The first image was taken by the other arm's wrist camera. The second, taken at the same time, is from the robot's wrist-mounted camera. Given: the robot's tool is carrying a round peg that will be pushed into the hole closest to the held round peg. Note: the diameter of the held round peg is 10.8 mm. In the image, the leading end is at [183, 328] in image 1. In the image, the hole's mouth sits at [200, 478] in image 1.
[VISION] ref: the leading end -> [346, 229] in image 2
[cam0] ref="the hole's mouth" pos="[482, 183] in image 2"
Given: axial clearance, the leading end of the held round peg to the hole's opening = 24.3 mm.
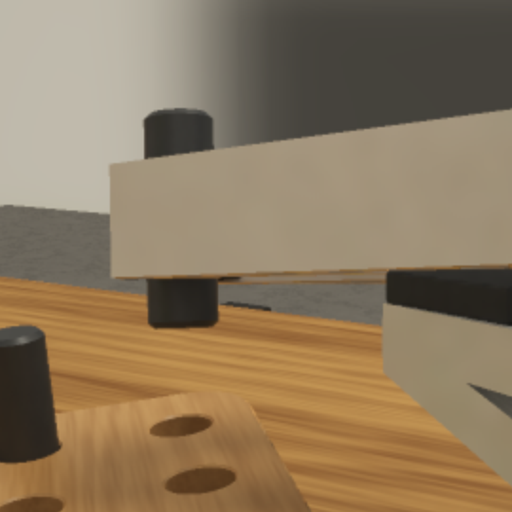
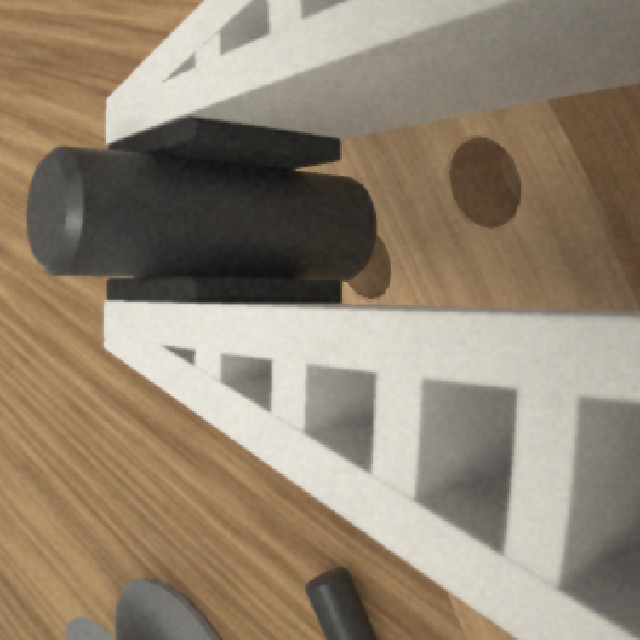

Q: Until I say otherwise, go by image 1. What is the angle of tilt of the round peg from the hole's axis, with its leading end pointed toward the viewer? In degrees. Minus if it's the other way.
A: +16
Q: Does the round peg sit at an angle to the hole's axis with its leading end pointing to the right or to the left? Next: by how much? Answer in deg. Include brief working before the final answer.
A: Leading end at [183, 328]
30 mm back along its center line: [178, 135]
If it were straight, that would be at [161, 133]
The difference has a component of 16.9 px to the right
At about 6.6 px/mm, that's 16.9 / 6.6 = 2.6 mm
Its rear end leans asin(2.6 / 30) = 5° that way, so its leading end points to the left
=> left, 5 deg
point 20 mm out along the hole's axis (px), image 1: [186, 355]
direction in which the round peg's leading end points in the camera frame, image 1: [0.04, 0.99, -0.13]
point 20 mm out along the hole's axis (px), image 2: [374, 219]
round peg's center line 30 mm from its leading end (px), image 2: [82, 212]
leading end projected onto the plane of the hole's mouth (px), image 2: [482, 184]
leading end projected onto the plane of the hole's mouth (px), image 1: [200, 478]
